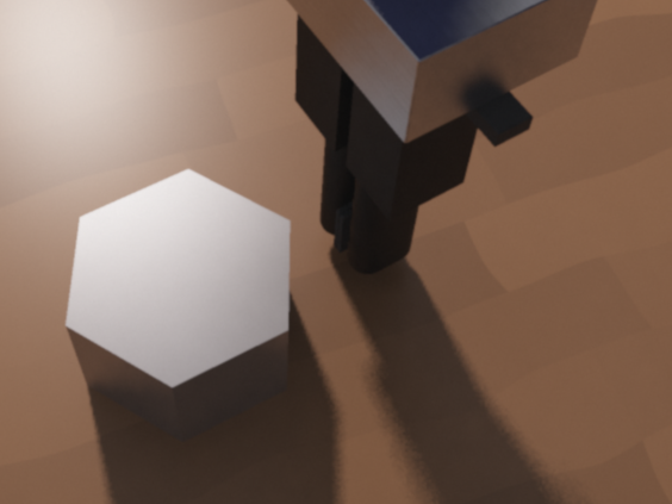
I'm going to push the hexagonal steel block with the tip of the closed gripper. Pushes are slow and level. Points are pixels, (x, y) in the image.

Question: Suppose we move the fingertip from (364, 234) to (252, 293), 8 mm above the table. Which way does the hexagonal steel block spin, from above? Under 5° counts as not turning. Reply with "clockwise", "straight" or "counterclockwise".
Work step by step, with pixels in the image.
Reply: In the image, it goes mostly left.
The center of mass is at (185, 305). Projected to the push's height, it's at (188, 325).
The push's line passes through the center of mass.
Pushing left, through the center of mass, slides it with almost no turn.
Answer: straight
